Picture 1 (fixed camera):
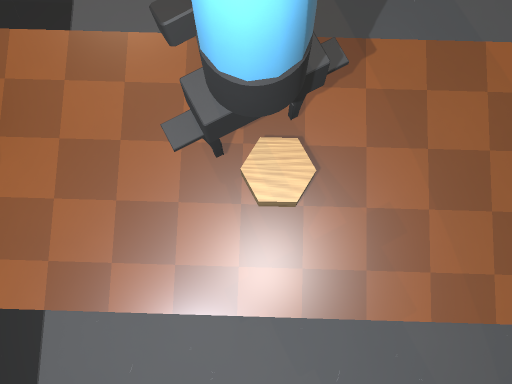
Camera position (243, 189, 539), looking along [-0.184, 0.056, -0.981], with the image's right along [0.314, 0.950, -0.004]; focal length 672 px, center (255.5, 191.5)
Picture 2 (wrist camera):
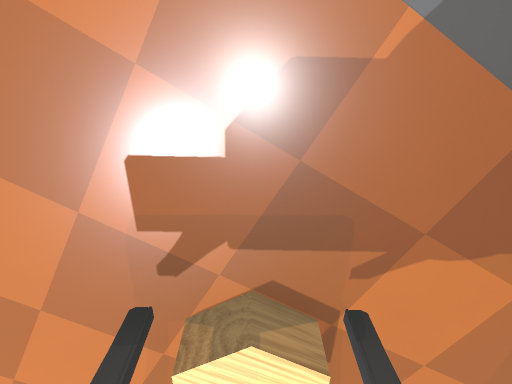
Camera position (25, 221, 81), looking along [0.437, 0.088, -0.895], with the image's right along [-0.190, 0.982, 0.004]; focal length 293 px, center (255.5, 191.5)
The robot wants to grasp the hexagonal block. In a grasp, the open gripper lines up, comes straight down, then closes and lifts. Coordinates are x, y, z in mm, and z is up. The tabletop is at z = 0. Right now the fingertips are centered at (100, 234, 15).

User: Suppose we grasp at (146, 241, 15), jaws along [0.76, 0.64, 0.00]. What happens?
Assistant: A finger hits the hexagonal block on the way in.
